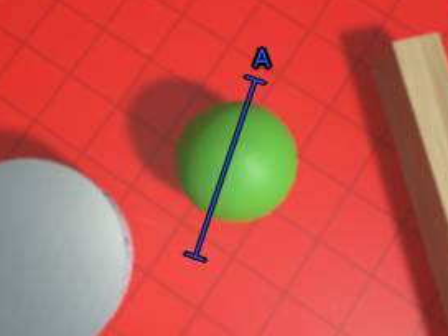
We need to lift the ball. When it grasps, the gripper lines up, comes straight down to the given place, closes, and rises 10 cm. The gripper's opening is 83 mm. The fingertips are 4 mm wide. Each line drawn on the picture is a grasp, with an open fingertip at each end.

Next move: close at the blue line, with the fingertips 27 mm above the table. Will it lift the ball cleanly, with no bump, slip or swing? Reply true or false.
true
